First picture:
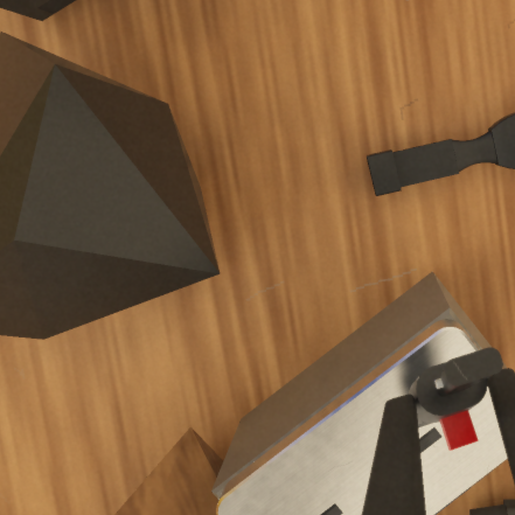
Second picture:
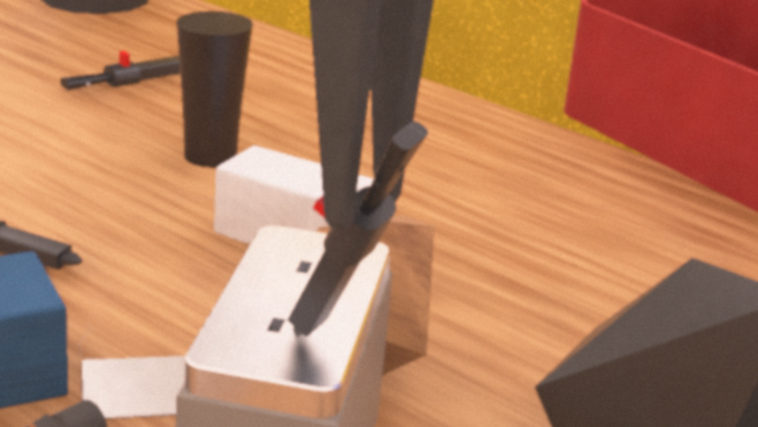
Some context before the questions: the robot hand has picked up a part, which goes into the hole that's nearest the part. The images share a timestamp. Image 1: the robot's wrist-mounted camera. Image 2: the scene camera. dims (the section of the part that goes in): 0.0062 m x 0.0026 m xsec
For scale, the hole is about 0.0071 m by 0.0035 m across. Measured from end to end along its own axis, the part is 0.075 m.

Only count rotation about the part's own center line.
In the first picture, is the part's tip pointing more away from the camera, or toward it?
away
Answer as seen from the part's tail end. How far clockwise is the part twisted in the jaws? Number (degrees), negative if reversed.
-4
